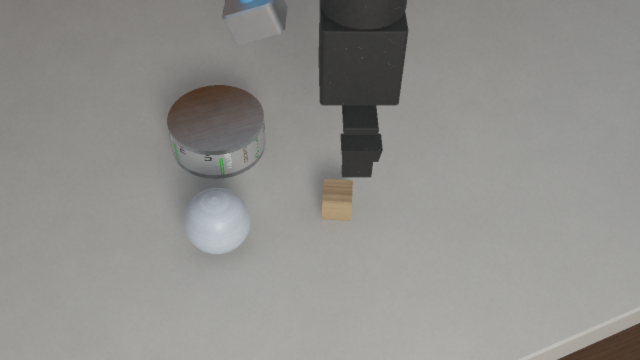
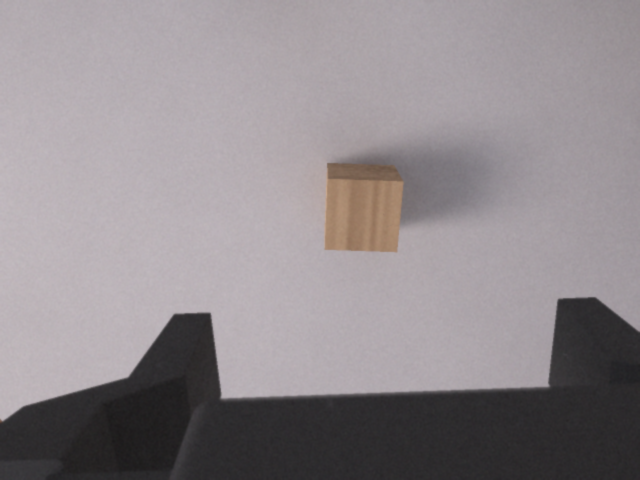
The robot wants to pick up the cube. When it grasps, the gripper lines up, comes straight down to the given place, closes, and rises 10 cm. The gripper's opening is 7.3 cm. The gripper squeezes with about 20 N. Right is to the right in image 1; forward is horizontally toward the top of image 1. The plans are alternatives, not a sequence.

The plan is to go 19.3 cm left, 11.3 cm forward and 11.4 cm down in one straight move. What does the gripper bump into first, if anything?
The can

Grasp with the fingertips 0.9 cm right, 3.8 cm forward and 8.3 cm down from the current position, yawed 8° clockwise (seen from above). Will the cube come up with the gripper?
No.

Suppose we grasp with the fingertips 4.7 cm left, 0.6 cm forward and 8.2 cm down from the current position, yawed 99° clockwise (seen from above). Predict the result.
A finger hits the cube on the way in.

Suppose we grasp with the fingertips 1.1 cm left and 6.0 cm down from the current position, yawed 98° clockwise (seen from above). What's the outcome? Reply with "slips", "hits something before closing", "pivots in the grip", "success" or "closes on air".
closes on air

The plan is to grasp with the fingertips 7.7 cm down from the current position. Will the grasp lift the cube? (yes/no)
yes

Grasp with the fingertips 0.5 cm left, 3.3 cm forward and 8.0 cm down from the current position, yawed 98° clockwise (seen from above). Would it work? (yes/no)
no
